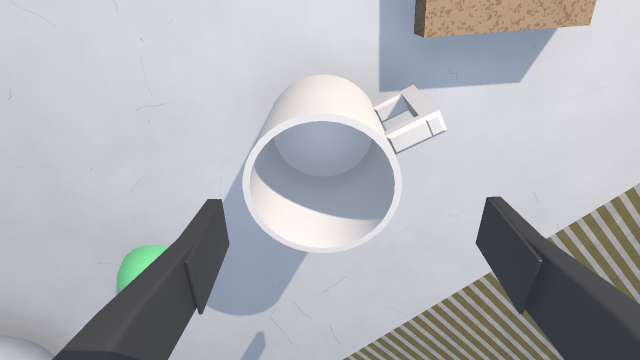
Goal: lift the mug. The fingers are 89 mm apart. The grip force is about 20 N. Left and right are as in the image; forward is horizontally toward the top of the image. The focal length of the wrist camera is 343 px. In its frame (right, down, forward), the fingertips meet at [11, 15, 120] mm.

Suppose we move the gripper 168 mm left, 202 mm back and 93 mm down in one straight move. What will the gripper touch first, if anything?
Nothing

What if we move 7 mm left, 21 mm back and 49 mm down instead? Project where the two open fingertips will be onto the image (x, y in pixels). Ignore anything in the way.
[241, 200] and [418, 199]

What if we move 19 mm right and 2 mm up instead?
[278, 226] and [539, 225]

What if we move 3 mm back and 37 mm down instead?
[247, 181] and [445, 179]

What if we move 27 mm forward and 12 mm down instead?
[223, 137] and [482, 134]
